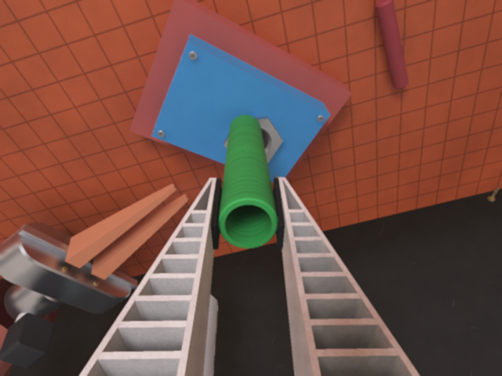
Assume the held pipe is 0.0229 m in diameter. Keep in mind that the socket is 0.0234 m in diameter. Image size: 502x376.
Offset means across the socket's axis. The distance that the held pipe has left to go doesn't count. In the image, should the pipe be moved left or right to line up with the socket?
Right

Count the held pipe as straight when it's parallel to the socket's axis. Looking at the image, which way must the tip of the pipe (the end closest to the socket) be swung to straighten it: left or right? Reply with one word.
left

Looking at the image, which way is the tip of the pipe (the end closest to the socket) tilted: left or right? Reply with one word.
right

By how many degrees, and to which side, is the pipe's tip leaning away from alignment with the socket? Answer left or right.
2 degrees, right

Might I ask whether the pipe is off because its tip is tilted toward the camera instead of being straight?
No

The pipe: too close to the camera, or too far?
Too close
